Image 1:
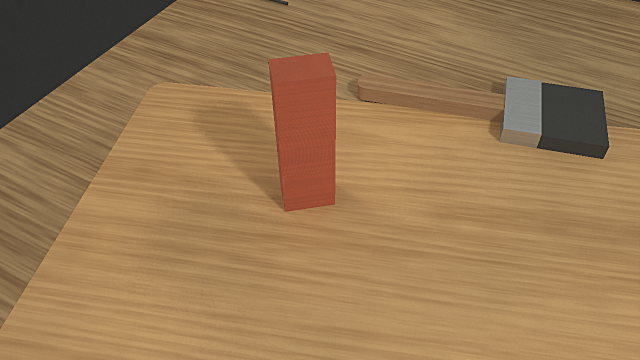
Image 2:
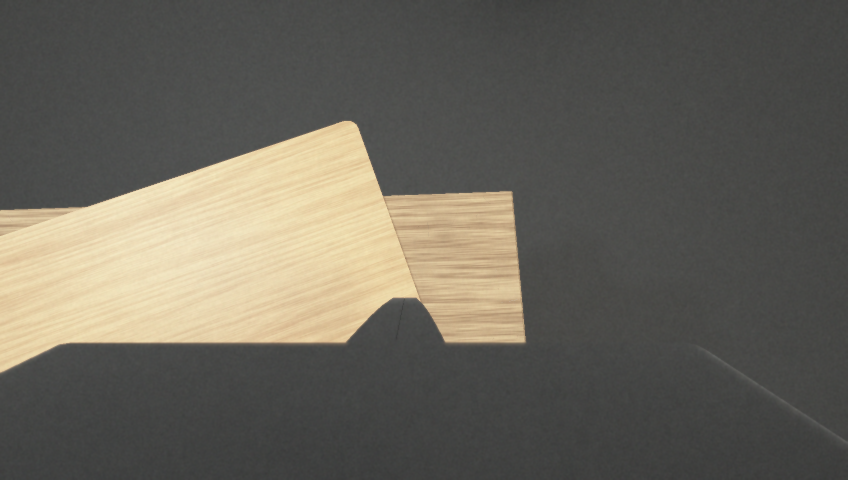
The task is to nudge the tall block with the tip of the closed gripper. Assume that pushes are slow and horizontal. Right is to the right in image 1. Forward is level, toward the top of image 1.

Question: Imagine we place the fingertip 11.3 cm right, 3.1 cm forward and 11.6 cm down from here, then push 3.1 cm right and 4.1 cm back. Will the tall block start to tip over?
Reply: Yes.
